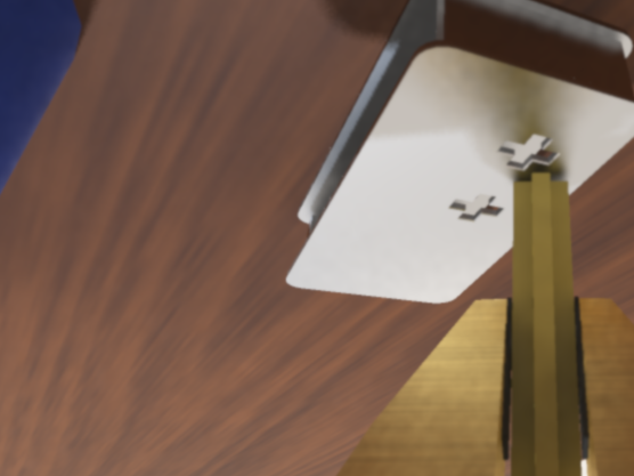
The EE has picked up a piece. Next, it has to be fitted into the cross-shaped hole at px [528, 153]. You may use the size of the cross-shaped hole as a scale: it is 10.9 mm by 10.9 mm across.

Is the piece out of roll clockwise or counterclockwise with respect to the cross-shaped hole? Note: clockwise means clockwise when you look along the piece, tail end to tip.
Counterclockwise
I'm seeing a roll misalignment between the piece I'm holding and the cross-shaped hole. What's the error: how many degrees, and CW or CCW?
29° CCW
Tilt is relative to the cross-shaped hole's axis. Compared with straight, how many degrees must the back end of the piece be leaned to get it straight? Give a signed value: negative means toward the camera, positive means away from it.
-5°
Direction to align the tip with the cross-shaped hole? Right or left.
Left
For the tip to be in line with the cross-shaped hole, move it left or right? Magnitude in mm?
Left, 1.8 mm
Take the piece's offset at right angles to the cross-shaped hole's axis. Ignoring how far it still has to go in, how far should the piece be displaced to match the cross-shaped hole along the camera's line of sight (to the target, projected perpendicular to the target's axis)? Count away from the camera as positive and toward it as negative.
-10.4 mm
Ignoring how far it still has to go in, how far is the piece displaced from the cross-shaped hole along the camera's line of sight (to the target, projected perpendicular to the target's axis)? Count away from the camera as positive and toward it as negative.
+10.4 mm
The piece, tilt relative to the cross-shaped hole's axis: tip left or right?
Right
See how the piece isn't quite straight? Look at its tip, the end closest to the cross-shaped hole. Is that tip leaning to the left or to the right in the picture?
Right
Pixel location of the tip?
[540, 184]
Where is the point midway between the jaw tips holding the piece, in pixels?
[543, 308]
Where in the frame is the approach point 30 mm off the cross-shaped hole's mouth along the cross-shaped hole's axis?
[543, 317]
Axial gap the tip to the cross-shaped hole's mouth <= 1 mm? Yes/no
Yes
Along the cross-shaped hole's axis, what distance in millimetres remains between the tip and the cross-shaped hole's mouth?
0.7 mm
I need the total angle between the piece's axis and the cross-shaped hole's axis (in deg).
7°
